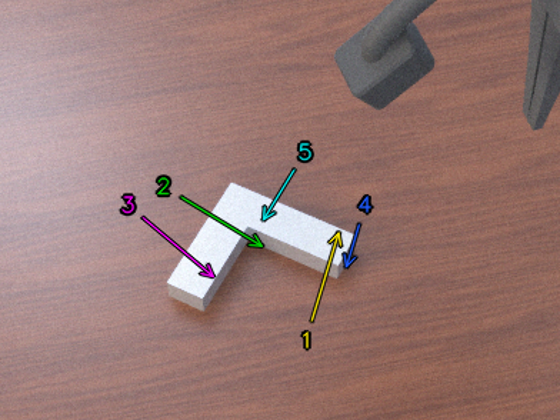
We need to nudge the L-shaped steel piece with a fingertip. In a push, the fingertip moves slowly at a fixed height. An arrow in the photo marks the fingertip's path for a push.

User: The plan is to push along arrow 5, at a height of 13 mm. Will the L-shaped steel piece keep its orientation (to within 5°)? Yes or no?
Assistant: Yes

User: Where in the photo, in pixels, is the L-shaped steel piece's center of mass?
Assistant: (253, 242)

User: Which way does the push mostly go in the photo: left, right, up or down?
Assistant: down
